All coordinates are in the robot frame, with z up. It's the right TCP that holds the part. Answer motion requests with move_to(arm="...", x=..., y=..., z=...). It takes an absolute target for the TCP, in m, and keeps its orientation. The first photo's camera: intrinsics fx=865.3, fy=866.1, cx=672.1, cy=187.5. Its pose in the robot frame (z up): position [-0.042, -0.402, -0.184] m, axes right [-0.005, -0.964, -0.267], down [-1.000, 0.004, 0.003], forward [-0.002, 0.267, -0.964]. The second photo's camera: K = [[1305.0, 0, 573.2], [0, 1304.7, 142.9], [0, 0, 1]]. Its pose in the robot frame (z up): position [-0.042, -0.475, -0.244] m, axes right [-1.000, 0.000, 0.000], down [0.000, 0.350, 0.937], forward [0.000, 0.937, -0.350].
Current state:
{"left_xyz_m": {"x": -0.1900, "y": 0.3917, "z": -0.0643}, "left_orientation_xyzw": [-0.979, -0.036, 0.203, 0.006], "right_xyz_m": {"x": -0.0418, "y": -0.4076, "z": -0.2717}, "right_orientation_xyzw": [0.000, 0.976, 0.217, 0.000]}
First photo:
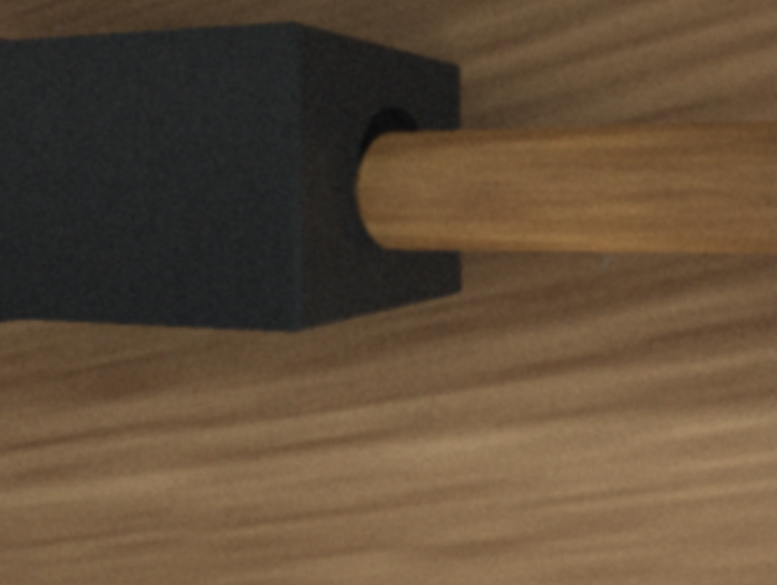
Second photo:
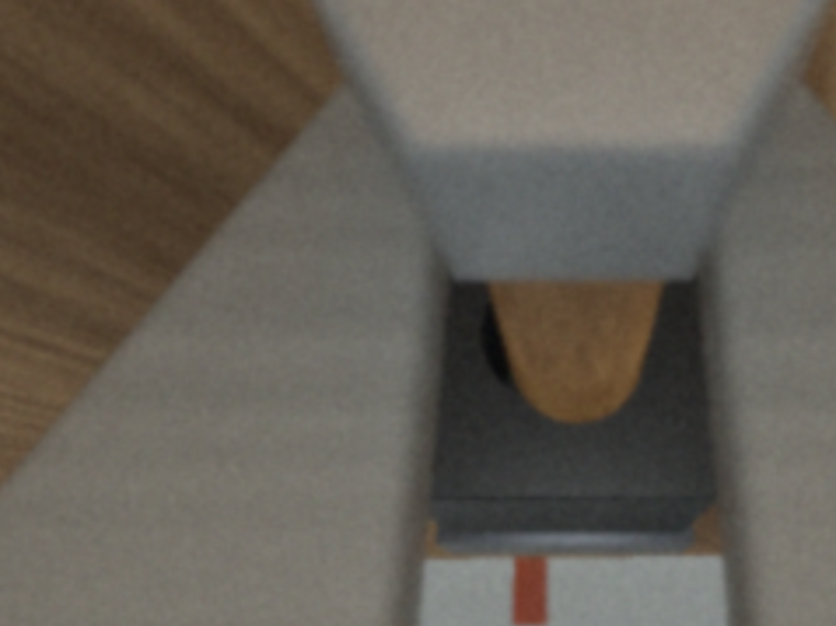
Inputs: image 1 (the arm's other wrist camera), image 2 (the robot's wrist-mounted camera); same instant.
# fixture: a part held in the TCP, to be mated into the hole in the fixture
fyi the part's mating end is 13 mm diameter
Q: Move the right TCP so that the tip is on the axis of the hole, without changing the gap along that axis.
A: move_to(arm="right", x=-0.0392, y=-0.4076, z=-0.2745)
